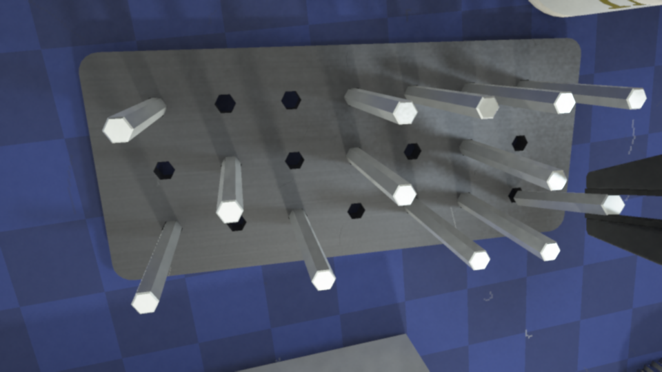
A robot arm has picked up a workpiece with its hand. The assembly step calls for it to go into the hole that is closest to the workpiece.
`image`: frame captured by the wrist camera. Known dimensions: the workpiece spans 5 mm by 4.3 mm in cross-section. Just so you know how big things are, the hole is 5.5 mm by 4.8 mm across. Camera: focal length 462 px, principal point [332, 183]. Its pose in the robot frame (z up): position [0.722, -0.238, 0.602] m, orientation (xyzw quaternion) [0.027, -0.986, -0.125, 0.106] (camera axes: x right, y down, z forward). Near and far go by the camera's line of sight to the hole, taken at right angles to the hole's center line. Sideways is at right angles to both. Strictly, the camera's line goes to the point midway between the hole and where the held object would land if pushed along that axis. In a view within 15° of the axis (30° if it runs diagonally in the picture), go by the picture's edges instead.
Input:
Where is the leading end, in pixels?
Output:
[521, 198]

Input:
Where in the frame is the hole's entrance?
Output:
[515, 195]

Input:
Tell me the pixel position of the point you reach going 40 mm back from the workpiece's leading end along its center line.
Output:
[596, 203]

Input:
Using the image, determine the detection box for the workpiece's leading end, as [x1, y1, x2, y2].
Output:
[513, 190, 529, 205]

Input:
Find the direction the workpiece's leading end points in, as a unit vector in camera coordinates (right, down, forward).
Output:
[0.00, 0.00, 1.00]

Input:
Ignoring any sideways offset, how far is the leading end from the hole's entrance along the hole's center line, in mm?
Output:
3.2 mm

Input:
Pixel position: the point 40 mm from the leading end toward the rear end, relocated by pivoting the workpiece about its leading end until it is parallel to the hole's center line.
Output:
[627, 248]

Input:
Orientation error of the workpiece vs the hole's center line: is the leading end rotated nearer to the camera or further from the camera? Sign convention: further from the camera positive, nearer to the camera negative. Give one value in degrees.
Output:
17

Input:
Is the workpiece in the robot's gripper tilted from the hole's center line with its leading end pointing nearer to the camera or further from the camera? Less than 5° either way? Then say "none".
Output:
Further

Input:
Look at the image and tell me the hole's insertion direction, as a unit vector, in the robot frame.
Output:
[0.00, 0.00, -1.00]

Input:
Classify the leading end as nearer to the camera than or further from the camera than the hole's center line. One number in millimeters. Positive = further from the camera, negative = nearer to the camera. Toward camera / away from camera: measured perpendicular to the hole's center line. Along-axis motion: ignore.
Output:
-0.1

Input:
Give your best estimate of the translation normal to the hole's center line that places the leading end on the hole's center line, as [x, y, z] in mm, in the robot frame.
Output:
[-0.2, 0.0, 0.0]

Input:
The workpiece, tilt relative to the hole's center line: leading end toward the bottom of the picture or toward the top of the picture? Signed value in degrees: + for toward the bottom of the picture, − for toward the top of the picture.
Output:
8

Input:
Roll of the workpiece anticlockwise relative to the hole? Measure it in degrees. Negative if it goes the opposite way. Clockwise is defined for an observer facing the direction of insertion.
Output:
-4

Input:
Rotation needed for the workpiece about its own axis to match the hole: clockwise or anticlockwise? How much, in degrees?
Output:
Anticlockwise, 4°

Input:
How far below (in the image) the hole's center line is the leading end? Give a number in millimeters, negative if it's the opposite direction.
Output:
0.1
